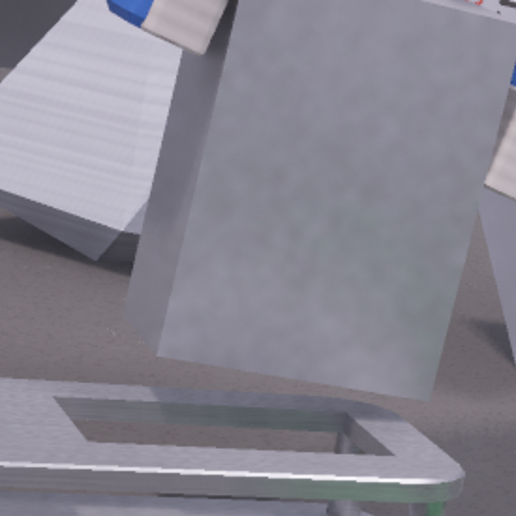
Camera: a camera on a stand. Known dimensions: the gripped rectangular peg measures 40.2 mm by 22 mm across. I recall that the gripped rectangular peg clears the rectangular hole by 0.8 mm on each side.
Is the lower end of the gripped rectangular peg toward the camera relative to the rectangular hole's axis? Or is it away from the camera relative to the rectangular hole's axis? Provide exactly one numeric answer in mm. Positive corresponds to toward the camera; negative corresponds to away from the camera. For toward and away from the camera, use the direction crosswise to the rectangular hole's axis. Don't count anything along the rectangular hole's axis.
-20.2

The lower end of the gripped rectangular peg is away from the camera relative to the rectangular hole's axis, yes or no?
yes

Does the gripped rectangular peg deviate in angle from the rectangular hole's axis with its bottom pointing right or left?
left

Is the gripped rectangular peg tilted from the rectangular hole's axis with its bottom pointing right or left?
left

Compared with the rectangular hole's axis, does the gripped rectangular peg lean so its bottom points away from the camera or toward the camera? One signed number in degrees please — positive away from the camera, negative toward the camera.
0

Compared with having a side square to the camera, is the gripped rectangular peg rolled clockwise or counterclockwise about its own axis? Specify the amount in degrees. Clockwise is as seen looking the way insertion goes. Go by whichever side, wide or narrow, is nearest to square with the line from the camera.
counterclockwise, 18°
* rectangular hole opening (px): [223, 426]
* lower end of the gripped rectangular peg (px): [275, 358]
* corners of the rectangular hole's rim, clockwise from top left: [51, 396], [345, 412], [396, 456], [87, 441]
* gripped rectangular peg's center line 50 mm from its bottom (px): [357, 18]
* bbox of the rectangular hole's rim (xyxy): [51, 396, 396, 456]
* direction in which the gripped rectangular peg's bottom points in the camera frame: [-0.26, 0.94, 0.20]
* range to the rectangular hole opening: 36.4 cm
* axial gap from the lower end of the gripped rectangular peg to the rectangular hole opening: 5.9 mm
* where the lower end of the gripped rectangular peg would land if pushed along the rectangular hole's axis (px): [270, 398]
